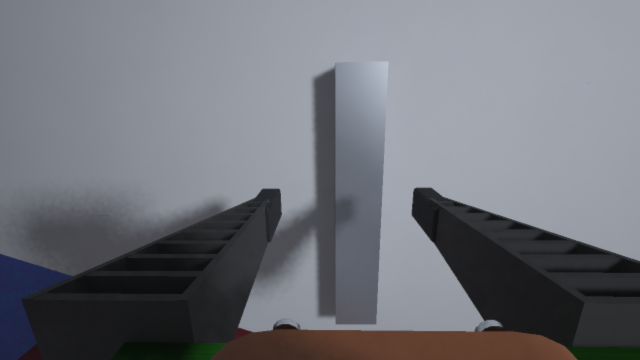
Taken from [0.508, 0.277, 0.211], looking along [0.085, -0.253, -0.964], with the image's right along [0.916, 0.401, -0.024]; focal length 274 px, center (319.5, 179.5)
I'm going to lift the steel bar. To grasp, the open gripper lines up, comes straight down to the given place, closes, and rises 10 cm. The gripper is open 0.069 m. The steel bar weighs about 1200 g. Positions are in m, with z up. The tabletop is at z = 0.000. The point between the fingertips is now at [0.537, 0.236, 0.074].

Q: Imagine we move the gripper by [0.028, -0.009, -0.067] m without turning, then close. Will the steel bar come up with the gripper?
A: Yes.
